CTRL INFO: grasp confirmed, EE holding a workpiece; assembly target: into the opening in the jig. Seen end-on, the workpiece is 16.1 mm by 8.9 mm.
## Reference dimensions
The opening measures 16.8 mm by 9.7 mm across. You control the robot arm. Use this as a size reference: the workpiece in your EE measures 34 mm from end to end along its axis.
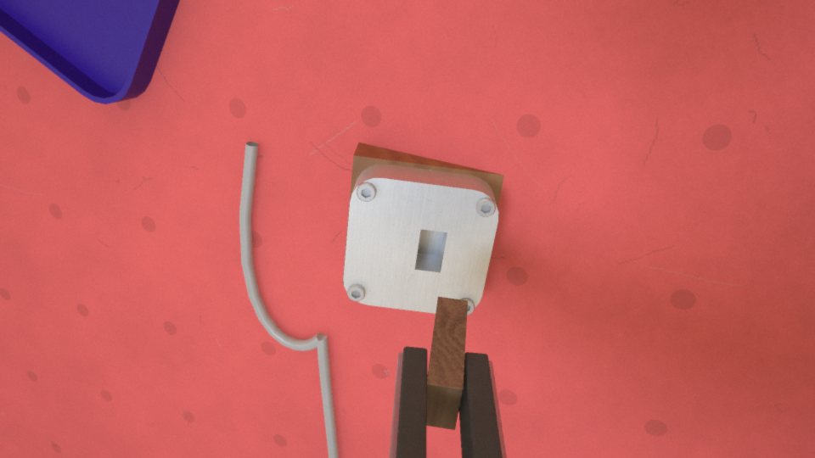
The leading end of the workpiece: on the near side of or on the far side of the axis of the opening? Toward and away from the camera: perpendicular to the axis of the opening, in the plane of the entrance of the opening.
far side
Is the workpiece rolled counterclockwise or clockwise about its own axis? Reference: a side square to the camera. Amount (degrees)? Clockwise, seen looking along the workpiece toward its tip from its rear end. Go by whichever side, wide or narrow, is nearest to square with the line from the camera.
3 degrees clockwise
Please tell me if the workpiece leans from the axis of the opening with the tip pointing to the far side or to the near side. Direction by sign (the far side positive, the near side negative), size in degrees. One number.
-7
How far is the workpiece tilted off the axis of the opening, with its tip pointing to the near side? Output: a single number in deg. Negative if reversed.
7
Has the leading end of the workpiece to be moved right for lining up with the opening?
no
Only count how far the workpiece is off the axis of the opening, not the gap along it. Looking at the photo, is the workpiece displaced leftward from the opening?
No
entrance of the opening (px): (430, 251)
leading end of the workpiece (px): (449, 318)
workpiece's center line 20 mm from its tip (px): (445, 367)
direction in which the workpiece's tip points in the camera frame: [0.13, -0.54, 0.83]
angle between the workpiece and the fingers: 8 degrees
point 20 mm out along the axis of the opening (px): (430, 279)
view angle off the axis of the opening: 28 degrees
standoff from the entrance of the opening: 39.1 mm
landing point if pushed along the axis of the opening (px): (446, 257)
